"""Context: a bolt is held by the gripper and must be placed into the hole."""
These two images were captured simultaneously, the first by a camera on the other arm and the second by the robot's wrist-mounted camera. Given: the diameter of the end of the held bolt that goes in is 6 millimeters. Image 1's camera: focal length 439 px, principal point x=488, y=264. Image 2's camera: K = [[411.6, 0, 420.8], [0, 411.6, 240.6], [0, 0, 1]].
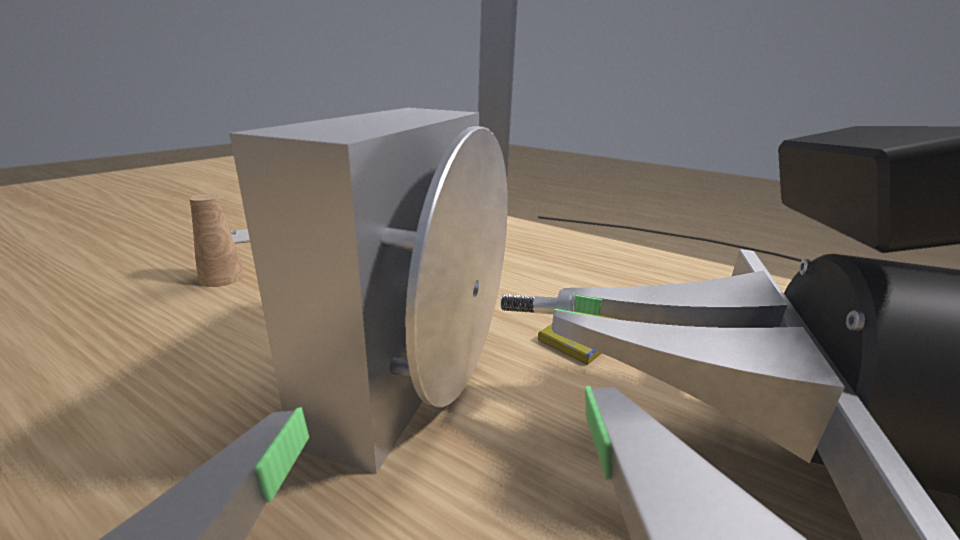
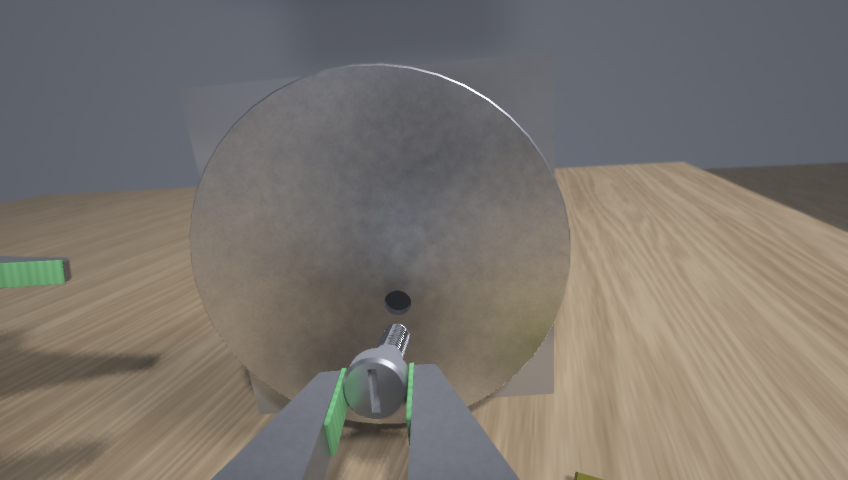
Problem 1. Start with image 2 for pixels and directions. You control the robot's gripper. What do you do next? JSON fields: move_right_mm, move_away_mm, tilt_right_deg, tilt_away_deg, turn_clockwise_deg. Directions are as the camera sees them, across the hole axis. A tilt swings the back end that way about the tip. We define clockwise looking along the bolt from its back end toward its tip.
{"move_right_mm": -0.9, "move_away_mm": -3.2, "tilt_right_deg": 6, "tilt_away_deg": 8, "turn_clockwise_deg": 0}
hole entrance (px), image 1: x=476, y=289
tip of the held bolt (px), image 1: x=502, y=302
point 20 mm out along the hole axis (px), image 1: x=531, y=298
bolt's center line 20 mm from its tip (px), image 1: x=559, y=306
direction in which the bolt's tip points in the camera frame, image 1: [-0.93, -0.04, 0.36]
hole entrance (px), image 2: x=397, y=302
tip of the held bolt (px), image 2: x=396, y=335
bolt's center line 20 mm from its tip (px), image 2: x=379, y=377
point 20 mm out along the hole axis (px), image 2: x=391, y=346
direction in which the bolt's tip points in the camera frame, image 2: [0.10, -0.15, 0.98]
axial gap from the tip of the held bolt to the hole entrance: 9.9 mm
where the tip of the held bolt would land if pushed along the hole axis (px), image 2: x=399, y=315
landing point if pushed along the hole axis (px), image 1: x=475, y=297
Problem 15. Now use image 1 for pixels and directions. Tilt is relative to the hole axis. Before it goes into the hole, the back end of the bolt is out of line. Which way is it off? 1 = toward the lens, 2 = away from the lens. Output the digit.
1
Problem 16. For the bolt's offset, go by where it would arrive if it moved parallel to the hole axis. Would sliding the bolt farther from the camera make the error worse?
Yes
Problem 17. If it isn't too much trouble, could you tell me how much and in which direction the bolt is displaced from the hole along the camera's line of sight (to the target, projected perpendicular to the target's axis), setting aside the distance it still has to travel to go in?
1.7 mm away from the camera
